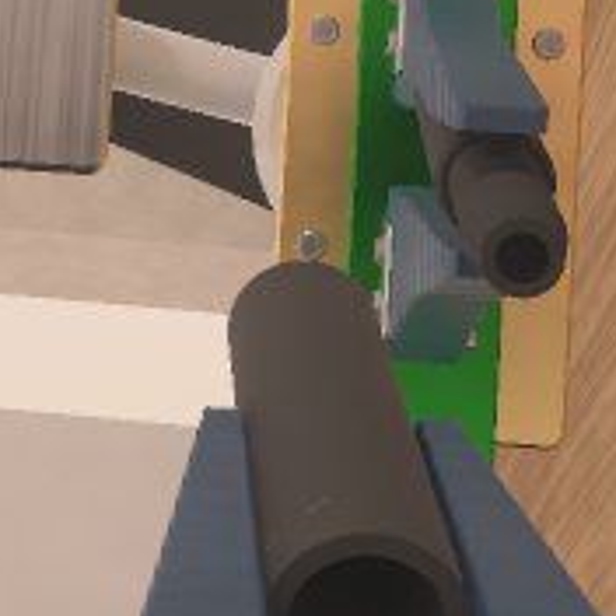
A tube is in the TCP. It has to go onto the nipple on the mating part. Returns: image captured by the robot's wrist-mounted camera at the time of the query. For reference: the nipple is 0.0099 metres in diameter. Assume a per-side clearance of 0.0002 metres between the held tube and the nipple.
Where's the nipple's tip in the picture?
(522, 258)

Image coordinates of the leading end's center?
(302, 330)

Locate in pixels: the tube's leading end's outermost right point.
(376, 319)

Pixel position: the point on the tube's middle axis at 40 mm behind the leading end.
(349, 549)

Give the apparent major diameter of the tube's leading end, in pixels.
150 px

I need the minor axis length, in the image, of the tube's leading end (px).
140 px

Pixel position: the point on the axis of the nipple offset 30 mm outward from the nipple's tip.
(561, 362)

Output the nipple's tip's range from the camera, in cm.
18.8 cm

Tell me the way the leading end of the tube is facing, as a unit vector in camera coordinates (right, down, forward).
[0.06, -0.19, 0.98]

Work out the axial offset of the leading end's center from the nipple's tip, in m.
0.0118 m

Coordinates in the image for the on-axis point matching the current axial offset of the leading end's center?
(536, 294)

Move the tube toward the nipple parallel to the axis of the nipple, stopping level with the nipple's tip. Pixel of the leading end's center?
(303, 292)

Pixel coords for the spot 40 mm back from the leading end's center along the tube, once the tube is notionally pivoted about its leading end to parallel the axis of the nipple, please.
(294, 508)

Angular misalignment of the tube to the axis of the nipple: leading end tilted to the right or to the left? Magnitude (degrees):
Left, 5 deg

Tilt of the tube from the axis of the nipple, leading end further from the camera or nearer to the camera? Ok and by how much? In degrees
Nearer, 5 deg

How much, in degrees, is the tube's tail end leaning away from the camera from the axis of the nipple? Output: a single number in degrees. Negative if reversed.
5
